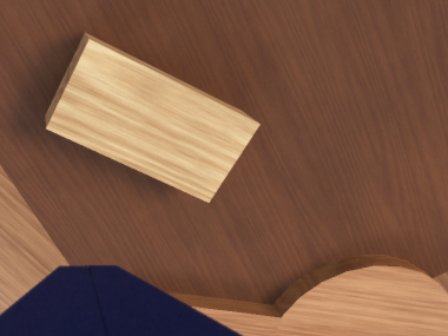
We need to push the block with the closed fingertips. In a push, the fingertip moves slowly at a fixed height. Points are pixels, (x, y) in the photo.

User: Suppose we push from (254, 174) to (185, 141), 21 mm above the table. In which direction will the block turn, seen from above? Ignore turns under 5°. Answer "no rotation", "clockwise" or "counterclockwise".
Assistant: no rotation
